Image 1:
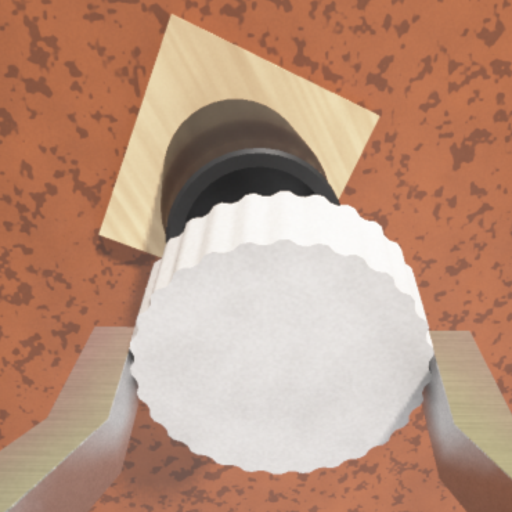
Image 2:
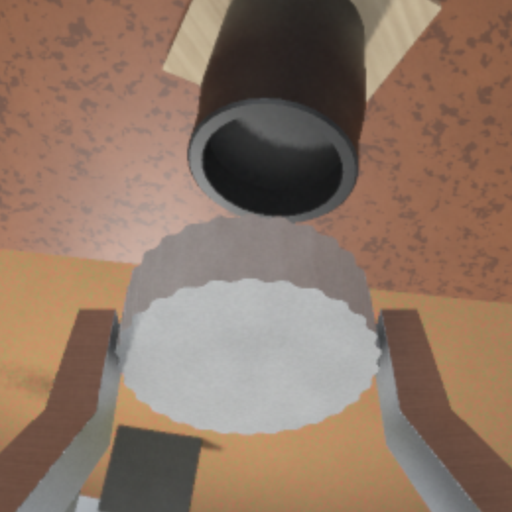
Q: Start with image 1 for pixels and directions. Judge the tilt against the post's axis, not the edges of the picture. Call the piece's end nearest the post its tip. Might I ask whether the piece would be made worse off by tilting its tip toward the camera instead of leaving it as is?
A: Yes
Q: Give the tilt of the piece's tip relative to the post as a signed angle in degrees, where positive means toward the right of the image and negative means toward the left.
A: +10.3°
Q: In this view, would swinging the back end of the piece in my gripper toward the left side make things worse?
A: Yes
